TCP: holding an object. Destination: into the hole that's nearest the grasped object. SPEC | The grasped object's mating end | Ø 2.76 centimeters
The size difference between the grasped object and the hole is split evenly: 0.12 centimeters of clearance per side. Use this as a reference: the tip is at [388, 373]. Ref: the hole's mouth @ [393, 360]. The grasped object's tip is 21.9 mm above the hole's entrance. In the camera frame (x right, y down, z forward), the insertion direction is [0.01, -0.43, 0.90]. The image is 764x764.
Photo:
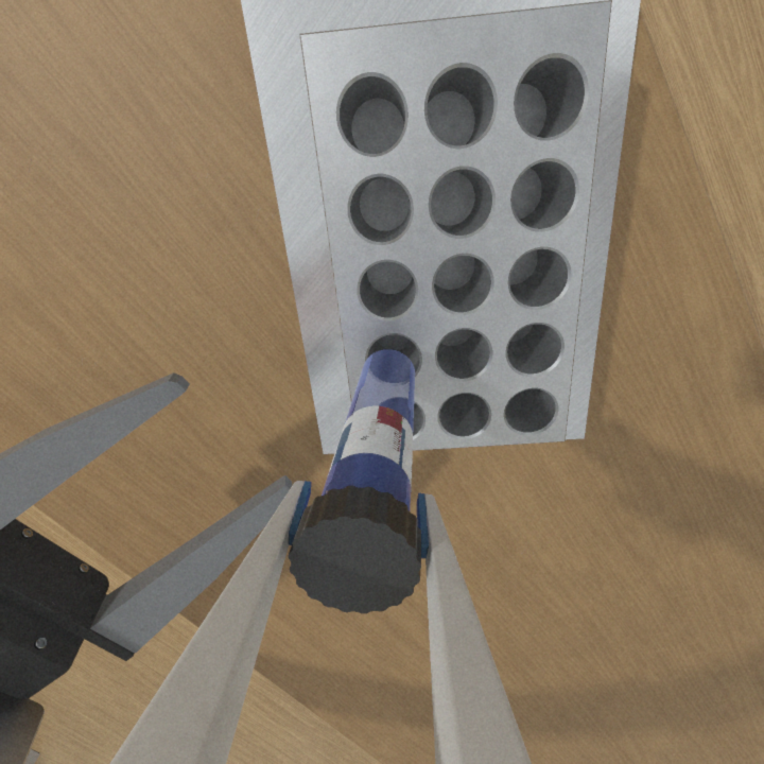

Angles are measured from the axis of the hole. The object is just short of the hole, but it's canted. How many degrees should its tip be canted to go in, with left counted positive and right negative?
+3°

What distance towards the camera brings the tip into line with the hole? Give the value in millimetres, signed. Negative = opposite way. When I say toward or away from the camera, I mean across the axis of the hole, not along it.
-1.4

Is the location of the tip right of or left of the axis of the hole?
Left

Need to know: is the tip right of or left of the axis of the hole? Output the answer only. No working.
Left
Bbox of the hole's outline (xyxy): [367, 335, 419, 384]
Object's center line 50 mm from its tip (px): [380, 422]
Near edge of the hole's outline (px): [394, 335]
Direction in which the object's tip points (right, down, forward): [0.06, -0.42, 0.90]
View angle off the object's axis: 24°
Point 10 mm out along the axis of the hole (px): [393, 367]
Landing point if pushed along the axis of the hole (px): [389, 357]
